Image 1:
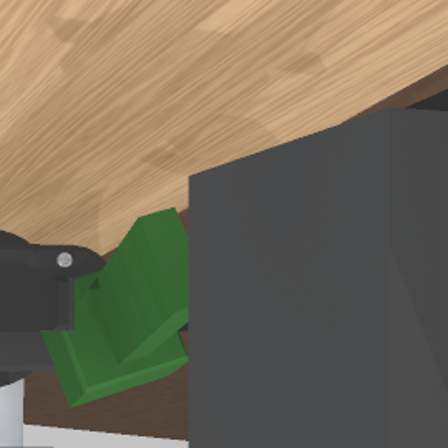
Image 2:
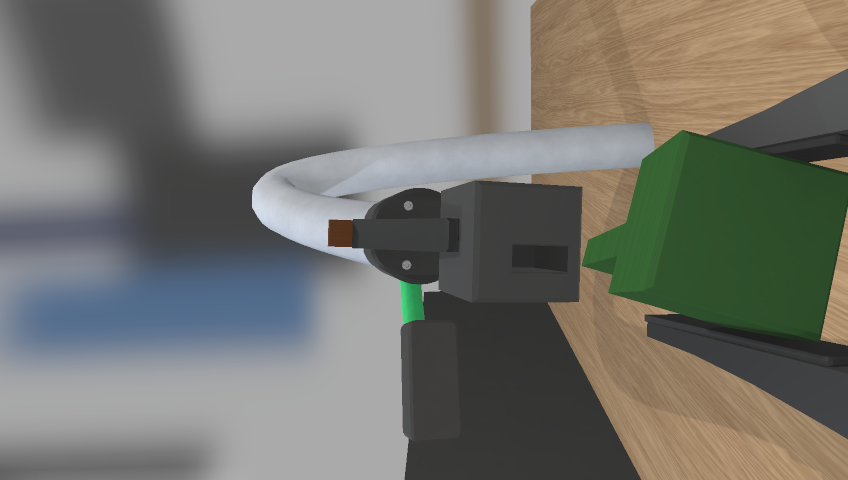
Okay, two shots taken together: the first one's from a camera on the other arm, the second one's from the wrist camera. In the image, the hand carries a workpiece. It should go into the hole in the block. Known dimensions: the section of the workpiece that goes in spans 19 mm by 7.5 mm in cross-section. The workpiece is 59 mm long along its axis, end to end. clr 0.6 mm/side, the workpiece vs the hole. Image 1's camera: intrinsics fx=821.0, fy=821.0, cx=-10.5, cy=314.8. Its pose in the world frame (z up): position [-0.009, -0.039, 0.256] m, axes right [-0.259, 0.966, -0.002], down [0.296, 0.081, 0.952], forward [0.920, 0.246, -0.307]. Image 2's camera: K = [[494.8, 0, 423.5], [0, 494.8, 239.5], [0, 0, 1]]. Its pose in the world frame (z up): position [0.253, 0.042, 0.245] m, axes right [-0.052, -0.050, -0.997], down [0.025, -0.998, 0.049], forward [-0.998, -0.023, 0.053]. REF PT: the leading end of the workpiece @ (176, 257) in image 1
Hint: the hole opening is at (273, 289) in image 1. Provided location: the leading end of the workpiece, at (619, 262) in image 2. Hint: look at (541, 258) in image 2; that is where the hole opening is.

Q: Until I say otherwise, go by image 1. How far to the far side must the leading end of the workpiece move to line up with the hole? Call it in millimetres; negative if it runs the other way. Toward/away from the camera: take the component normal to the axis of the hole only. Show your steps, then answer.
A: Image 1: leading end at (176, 257), hole at (273, 289)
Image 2: leading end at (619, 262), hole at (541, 258)
Let g be the gap along the axis, d the offset away from image 1's camera, and s the offset downward in image 1
s ≈ -6.6 mm
In image 1 it looks 16.6 mm out along the axis: 0.55 g - 0.83 d - 0.04 s = 16.6
In image 2 it looks -1.1 mm across the axis (down is positive): -1.0 d - 0.03 s = -1.1
Solving: g = 31.7 mm, d = 1.3 mm
Answer: -1.3
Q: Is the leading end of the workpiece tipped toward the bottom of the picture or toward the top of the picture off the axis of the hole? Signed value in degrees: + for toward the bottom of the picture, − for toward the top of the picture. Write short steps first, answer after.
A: Leading end at (176, 257)
50 mm back along its center line: (108, 332)
If it were straight, that would be at (79, 271)
The difference has a component of 63.5 px toward the bottom of the picture
At about 4.14 px/mm, that's 63.5 / 4.14 = 15.3 mm
Its tail end leans asin(15.3 / 50) = 18° that way, so its leading end points toward the top of the picture
Answer: -18
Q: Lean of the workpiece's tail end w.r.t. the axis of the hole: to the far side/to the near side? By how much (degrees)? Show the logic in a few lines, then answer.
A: Leading end at (176, 257)
50 mm back along its center line: (108, 332)
If it were straight, that would be at (79, 271)
The difference has a component of 18.6 px to the far side
At about 3.89 px/mm, that's 18.6 / 3.89 = 4.8 mm
Its tail end leans asin(4.8 / 50) = 6° that way, so its leading end points to the near side
Answer: Far side, 6 degrees
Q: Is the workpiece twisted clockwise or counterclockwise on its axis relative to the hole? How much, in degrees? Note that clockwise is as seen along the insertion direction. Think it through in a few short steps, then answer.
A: Across its leading end, its midline runs from (156, 211) to (195, 305)
Matched to the hole, that would run from (169, 210) to (182, 307)
So it's rolled about 16° clockwise
Answer: Clockwise, 16 degrees
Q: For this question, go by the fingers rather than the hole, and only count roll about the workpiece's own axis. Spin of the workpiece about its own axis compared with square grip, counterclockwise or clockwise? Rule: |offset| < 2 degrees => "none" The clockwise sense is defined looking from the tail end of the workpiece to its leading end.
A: Clockwise
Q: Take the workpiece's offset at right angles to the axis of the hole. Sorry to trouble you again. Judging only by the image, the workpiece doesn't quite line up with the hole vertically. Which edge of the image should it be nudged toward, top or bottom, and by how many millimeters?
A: Bottom, 6.6 mm
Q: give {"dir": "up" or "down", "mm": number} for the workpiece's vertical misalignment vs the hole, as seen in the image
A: {"dir": "up", "mm": 6.6}
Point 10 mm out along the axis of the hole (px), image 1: (236, 291)
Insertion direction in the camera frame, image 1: [0.25, 0.00, -0.97]
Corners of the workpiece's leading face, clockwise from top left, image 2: (588, 239), (657, 259), (651, 286), (581, 265)
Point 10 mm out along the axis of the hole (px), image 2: (556, 260)
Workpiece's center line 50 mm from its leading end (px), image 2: (720, 239)
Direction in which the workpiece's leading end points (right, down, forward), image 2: [0.05, 0.13, 0.99]
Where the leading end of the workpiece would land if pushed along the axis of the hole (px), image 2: (559, 257)
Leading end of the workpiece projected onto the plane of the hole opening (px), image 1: (277, 242)
